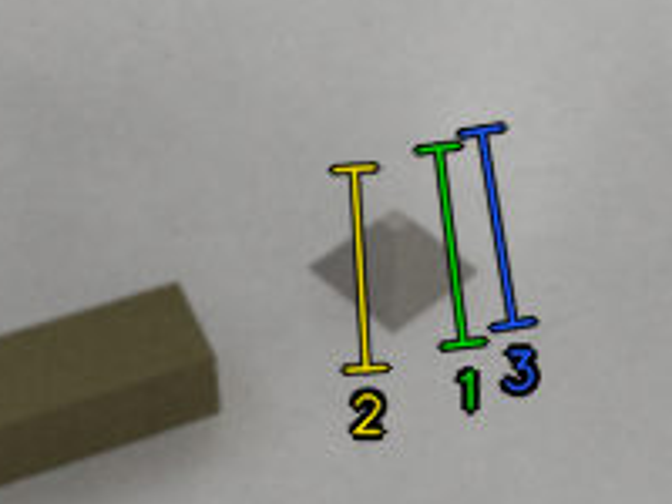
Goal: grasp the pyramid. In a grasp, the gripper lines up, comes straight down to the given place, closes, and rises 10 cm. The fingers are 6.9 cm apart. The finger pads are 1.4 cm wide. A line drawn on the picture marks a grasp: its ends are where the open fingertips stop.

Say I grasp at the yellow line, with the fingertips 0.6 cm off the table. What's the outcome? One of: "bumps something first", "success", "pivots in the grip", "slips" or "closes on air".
slips
